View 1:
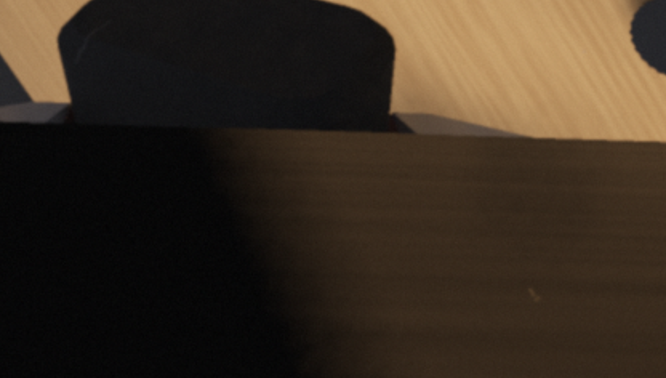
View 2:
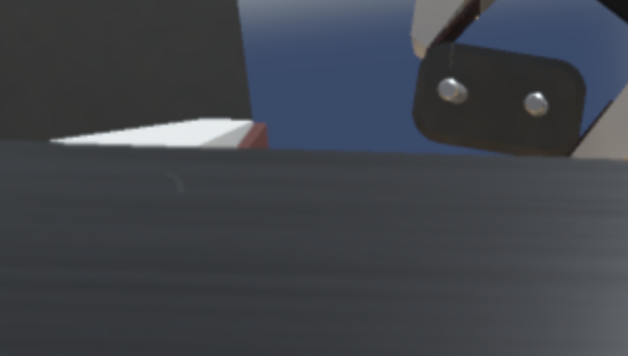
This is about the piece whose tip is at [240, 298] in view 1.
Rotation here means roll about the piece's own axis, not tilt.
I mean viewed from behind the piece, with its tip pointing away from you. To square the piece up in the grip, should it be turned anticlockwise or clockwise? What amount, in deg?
29° anticlockwise
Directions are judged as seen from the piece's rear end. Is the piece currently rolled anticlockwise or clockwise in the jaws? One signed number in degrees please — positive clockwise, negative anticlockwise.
29
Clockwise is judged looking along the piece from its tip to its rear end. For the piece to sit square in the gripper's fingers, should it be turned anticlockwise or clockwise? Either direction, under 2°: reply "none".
clockwise
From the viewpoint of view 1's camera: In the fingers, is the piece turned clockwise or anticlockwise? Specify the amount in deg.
29° clockwise
